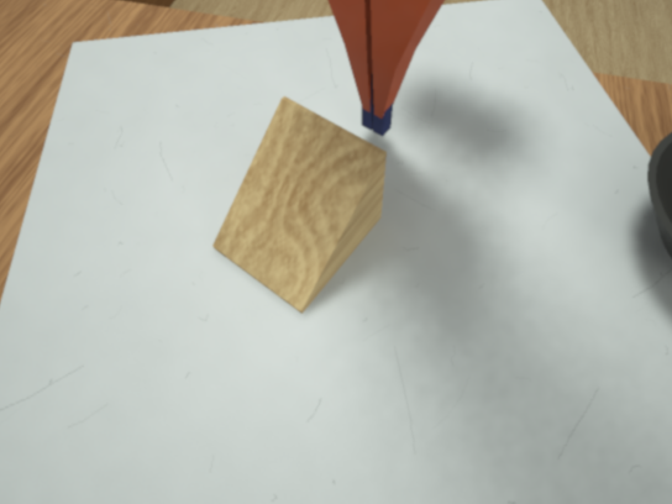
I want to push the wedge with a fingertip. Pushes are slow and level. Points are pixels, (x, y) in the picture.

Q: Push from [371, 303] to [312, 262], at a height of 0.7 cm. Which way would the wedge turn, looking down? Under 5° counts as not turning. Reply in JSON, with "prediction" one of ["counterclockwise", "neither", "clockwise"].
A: {"prediction": "clockwise"}
